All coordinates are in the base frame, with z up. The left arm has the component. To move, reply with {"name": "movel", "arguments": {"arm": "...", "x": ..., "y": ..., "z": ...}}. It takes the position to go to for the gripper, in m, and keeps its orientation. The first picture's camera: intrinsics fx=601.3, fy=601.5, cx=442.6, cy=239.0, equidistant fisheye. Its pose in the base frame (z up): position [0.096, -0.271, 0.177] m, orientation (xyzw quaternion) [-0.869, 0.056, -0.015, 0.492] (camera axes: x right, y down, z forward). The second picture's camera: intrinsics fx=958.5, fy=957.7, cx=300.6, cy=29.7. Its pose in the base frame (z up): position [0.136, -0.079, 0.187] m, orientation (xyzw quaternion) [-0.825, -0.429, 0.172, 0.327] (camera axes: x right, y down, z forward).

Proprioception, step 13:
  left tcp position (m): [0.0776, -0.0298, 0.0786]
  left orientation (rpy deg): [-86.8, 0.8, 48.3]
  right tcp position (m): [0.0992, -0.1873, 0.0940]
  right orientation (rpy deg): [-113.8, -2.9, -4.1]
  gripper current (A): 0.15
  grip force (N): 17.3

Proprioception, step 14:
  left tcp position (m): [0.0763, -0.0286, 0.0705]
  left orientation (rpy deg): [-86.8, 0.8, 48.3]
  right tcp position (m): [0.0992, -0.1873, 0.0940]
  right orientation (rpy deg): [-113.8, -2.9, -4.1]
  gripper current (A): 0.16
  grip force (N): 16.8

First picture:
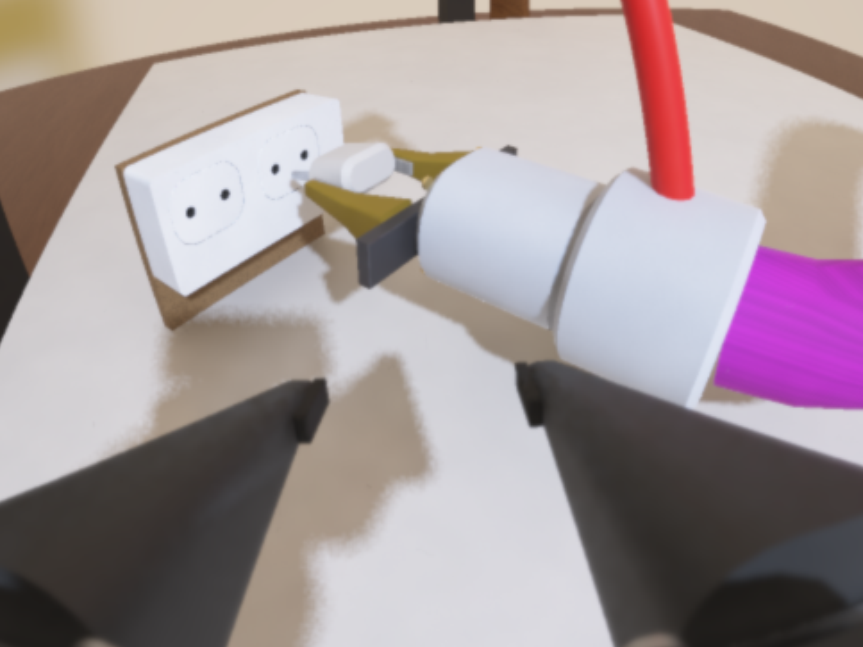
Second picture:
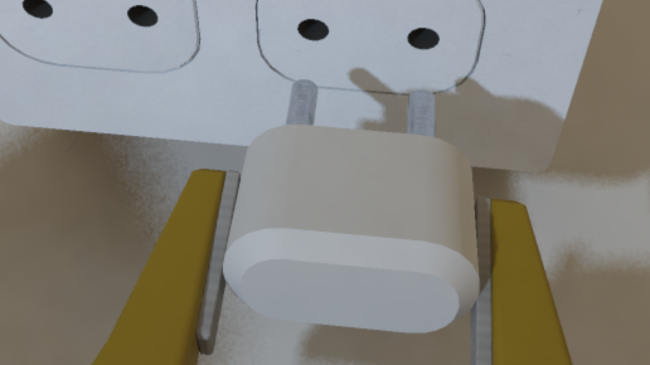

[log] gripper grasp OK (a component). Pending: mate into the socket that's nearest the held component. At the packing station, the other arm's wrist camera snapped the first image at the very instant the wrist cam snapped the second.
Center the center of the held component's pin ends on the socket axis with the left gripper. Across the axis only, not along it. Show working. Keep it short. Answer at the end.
Now at [0.0763, -0.0286, 0.0705]
Move by [0.0000, 0.0000, 0.0001]
x: 0.0763 + 0.0000 = 0.0763
y: -0.0286 + 0.0000 = -0.0286
z: 0.0705 + 0.0001 = 0.0706
=> {"name": "movel", "arguments": {"arm": "left", "x": 0.0763, "y": -0.0286, "z": 0.0706}}
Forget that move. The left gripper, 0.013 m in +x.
{"name": "movel", "arguments": {"arm": "left", "x": 0.0893, "y": -0.0286, "z": 0.0705}}
